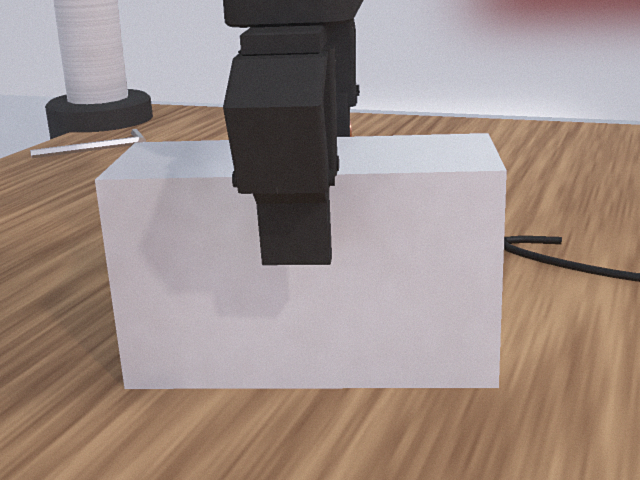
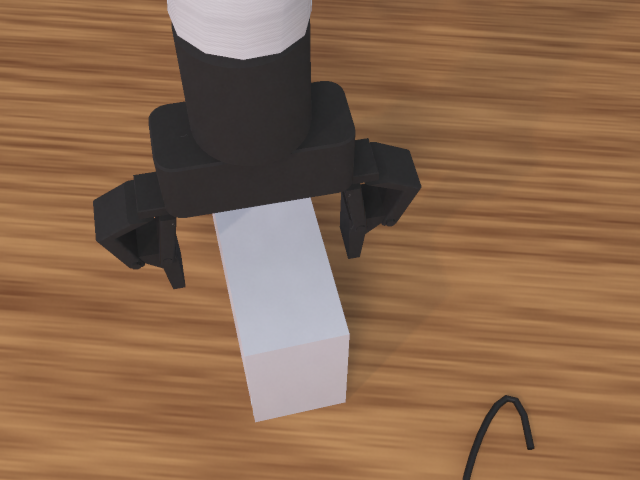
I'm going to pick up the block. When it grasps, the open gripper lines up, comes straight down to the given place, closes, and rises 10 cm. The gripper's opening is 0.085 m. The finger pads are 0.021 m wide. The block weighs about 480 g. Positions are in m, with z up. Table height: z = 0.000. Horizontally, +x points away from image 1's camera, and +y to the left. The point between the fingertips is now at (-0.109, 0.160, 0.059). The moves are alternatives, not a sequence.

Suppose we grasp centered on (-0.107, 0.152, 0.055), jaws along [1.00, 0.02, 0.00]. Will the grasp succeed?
Yes

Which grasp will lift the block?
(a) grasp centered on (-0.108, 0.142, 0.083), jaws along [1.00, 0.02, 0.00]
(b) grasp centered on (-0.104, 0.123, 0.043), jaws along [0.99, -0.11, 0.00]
(b)

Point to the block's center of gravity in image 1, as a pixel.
(308, 259)

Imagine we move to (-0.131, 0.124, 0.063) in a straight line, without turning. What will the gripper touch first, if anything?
The block

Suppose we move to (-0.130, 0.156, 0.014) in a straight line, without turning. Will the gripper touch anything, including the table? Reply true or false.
true

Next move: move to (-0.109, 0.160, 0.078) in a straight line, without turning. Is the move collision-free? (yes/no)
yes

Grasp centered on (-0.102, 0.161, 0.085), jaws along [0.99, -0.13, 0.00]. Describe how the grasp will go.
The fingers miss it, and close on air.

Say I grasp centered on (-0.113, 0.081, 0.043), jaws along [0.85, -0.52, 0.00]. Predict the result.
It slips out as the fingers close.

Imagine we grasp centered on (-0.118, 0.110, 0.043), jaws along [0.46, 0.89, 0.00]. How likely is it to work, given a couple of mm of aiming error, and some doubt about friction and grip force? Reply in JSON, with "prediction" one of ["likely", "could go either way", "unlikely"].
{"prediction": "unlikely"}

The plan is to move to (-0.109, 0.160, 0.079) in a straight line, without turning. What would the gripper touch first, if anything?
Nothing
